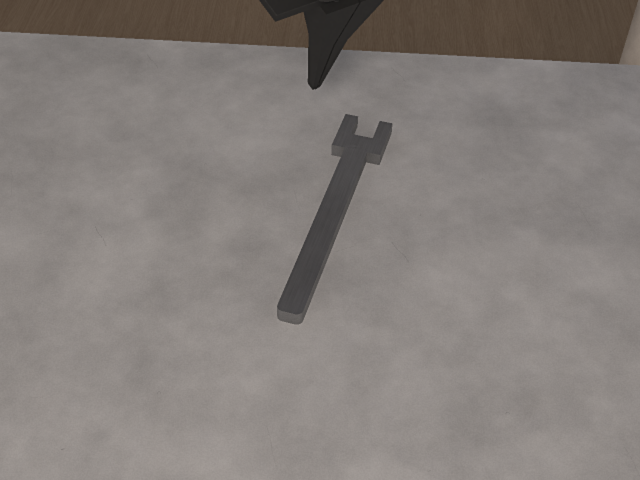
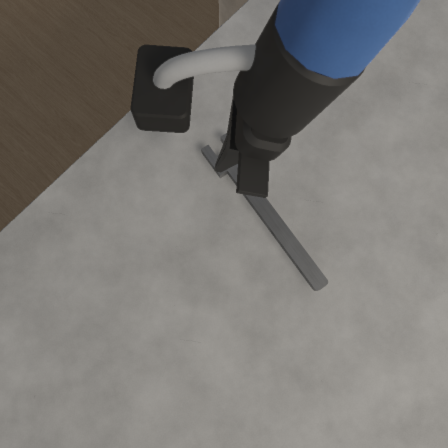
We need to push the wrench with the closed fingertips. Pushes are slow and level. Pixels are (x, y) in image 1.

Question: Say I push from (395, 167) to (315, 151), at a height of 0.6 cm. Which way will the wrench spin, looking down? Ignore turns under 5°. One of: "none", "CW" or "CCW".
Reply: CCW
